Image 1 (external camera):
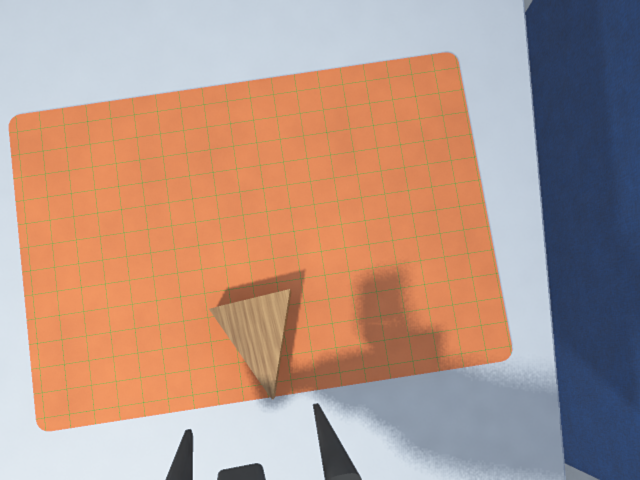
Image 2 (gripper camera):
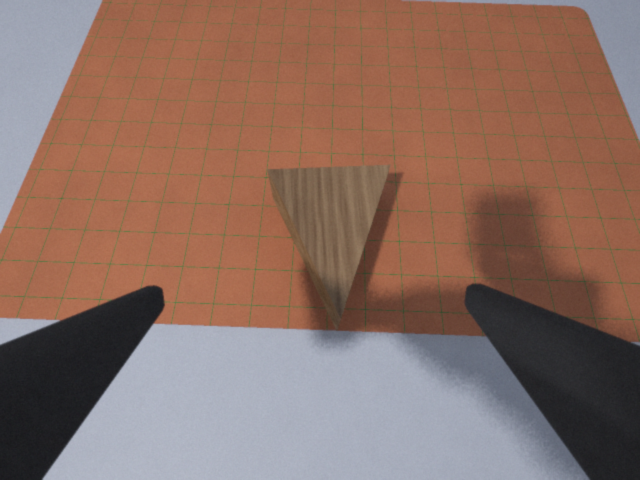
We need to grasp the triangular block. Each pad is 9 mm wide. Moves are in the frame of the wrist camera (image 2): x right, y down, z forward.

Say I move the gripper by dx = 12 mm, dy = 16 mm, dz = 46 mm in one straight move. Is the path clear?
Yes

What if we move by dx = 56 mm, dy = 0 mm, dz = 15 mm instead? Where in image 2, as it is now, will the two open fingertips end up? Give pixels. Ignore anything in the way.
[335, 291] and [602, 289]

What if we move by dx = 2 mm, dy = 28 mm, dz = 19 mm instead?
[191, 363] and [450, 361]

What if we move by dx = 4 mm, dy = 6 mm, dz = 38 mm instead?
[212, 298] and [439, 296]

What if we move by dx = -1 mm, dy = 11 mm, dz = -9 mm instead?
[147, 337] and [472, 335]
